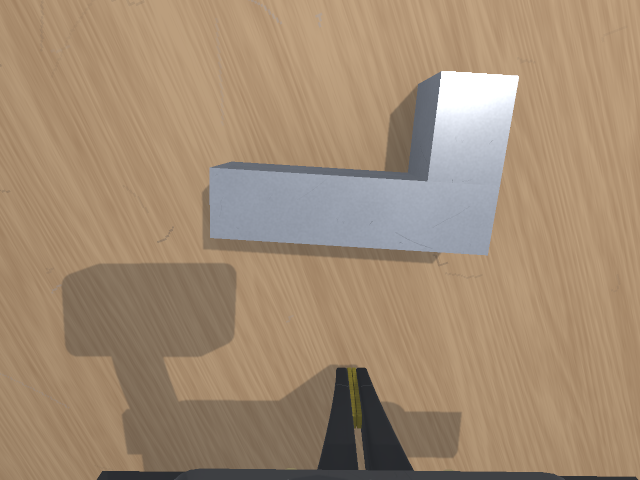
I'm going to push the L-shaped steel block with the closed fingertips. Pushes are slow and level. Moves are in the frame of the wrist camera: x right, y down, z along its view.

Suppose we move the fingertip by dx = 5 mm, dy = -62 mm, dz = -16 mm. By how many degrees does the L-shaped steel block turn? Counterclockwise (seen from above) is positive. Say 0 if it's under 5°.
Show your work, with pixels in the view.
The push goes from (351, 373) to (372, 197).
In the view, it goes mostly up.
The center of mass is at (376, 186). Projected to the push's height, it's at (373, 183).
The push's line passes through the center of mass.
Pushing up, through the center of mass, slides it with almost no turn.
Answer: 0

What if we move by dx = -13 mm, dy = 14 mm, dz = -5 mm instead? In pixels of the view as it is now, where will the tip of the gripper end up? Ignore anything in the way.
(315, 418)
